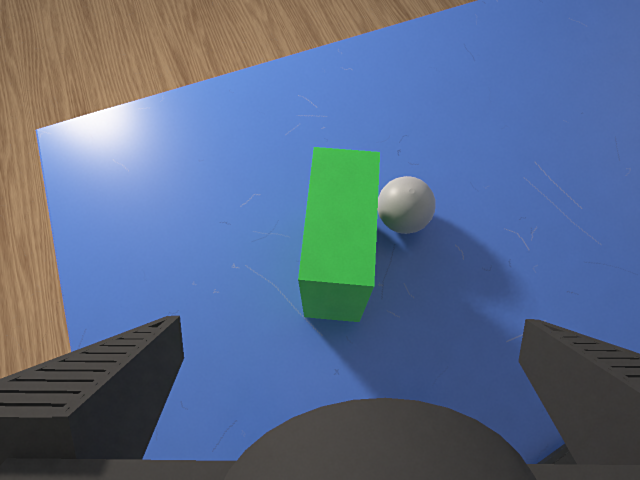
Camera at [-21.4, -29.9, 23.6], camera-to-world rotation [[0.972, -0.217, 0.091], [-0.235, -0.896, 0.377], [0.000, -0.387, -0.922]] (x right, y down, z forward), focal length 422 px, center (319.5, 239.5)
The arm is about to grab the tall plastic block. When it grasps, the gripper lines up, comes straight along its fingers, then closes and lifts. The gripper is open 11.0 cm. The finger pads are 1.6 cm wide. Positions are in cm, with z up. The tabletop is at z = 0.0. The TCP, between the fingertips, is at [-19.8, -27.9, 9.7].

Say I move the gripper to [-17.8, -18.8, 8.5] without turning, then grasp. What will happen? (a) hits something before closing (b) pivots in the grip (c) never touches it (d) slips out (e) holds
c

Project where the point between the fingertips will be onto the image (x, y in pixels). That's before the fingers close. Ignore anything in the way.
[340, 127]
